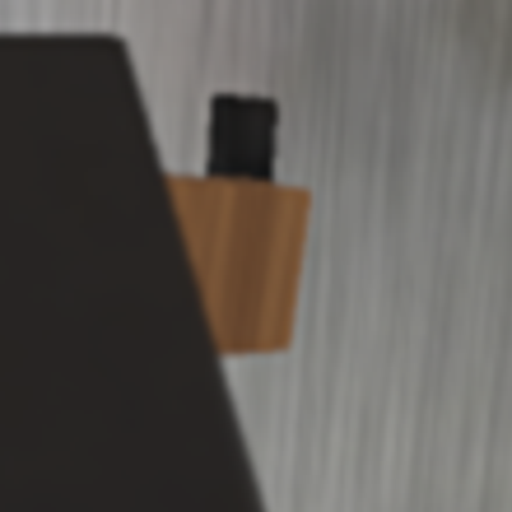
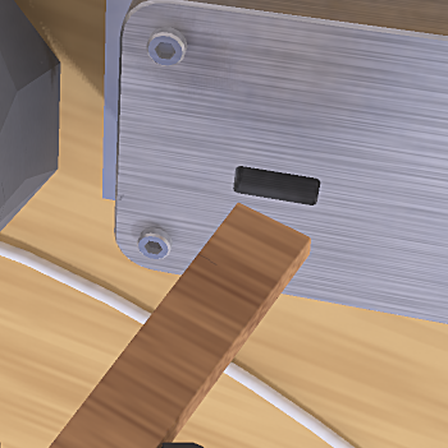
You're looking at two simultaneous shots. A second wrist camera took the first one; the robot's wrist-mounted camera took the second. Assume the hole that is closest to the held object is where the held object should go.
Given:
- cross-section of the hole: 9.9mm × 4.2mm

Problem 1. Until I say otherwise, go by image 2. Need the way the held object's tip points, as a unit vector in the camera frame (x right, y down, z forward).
[0.60, -0.74, 0.32]
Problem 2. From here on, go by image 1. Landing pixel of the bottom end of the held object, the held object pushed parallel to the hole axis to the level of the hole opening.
[288, 194]
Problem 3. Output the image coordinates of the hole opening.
[239, 171]
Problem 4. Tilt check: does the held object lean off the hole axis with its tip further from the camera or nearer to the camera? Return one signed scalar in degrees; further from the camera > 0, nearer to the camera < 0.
19
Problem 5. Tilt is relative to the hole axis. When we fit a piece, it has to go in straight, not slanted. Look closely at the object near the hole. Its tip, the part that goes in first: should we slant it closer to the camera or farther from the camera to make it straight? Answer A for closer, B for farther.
A
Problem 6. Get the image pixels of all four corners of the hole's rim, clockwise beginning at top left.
[210, 91], [280, 98], [269, 251], [200, 243]
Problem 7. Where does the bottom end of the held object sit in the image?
[272, 265]
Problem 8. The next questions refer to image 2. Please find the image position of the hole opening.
[276, 185]
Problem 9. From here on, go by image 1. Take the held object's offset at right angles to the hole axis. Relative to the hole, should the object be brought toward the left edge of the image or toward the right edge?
It should be brought toward the left edge.
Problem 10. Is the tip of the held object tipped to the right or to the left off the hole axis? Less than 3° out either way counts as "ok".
right
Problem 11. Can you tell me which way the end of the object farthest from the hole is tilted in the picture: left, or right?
Left
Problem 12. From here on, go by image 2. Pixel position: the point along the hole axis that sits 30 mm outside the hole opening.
[228, 368]
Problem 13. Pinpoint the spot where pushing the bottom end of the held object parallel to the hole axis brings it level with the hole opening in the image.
[288, 167]
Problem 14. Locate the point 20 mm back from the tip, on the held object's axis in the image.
[172, 363]
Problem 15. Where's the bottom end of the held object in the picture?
[273, 228]
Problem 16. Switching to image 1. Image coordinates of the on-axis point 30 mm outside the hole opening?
[181, 387]
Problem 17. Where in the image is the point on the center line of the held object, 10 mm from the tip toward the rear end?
[214, 265]
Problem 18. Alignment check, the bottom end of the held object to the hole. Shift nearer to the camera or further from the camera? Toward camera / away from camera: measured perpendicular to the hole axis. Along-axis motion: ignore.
nearer
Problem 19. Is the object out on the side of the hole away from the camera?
Yes
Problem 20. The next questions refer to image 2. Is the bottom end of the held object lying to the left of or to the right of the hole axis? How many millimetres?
0.9 mm right
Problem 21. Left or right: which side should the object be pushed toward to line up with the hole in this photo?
left
